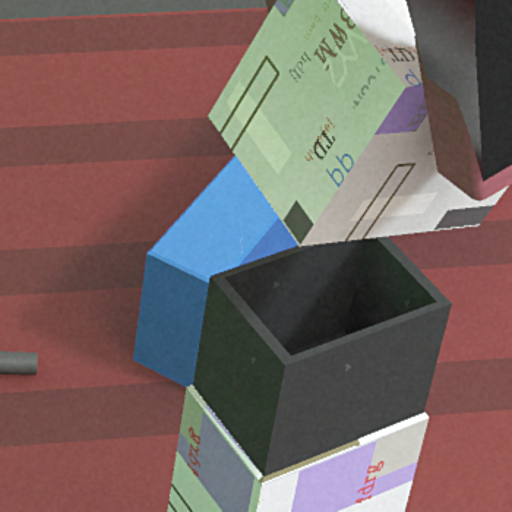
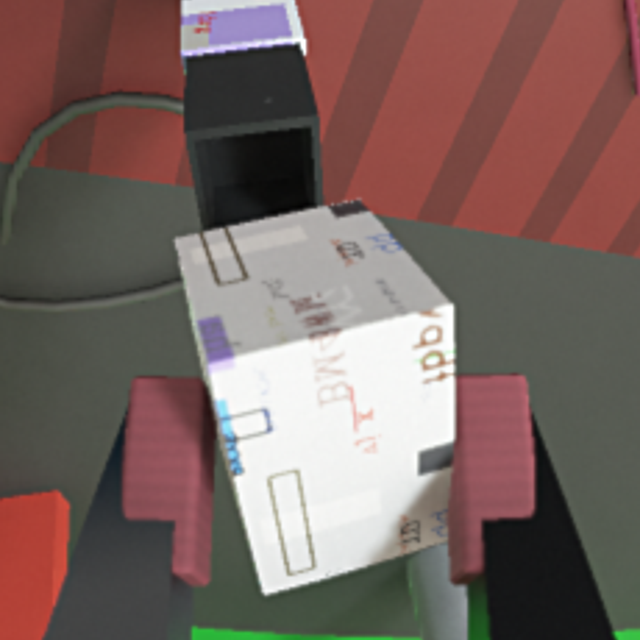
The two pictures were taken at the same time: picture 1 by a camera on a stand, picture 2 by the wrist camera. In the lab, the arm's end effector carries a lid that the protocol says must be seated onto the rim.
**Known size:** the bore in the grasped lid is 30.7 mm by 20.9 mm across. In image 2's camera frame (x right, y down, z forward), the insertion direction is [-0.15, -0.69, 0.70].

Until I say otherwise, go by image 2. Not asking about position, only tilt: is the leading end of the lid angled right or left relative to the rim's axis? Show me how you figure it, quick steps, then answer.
Leading end at x=284, y=330
20 mm back along its center line: x=325, y=415
If it were straight, that would be at x=302, y=452
The difference has a component of 26.9 px right
At about 8.43 px/mm, that's 26.9 / 8.43 = 3.2 mm
Its tail end leans asin(3.2 / 20) = 9° that way, so its leading end points left
=> left
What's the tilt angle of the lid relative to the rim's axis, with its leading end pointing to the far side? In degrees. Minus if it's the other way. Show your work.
If it were straight, the lid would be seen about 48° from end-on
It's seen about 33° from end-on
Its tail end leans 48 - 33 = 15° to the near side, so its leading end points to the far side
=> +15
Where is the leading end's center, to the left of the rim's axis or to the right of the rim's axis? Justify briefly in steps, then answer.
Leading end at x=284, y=330, rim at x=260, y=201
Gap along the axis ≈ 24.8 mm
Pushed straight on, it lands at x=268, y=215
Its miss has a component of 6.0 px right
Scale that way ≈ 6.3 px/mm
Offset = 6.0 / 6.3 = 1.0 mm
=> right
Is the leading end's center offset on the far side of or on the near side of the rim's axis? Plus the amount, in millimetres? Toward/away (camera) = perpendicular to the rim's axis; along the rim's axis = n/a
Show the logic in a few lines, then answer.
Image 2: leading end at x=284, y=330, rim at x=260, y=201
Image 1: leading end at x=343, y=172, rim at x=330, y=289
Let g be the gap along the axis, d the offset away from image 2's camera, and s the offset to the right in image 2
s ≈ 1.0 mm
In image 2 it looks 17.8 mm out along the axis: 0.63 g + 0.78 d = 17.8
In image 1 it looks 16.3 mm out along the axis: 0.73 g - 0.47 d - 0.49 s = 16.3
Solving: g = 24.8 mm, d = 2.8 mm
=> far side, 2.8 mm
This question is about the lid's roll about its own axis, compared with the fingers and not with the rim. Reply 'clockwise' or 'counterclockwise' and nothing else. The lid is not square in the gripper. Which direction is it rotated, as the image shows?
counterclockwise
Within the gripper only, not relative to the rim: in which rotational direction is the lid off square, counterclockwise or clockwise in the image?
Counterclockwise
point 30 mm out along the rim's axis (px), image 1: x=362, y=134
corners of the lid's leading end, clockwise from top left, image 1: x=207, y=117, x=383, y=105, x=478, y=226, x=298, y=247
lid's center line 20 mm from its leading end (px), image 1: x=412, y=68
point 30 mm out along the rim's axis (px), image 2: x=279, y=346
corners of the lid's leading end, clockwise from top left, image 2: x=173, y=237, x=358, y=198, x=376, y=405, x=220, y=445
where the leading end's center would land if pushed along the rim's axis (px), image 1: x=318, y=299
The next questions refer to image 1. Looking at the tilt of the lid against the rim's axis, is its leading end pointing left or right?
left
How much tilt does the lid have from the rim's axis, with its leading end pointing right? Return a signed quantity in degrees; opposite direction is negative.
-18
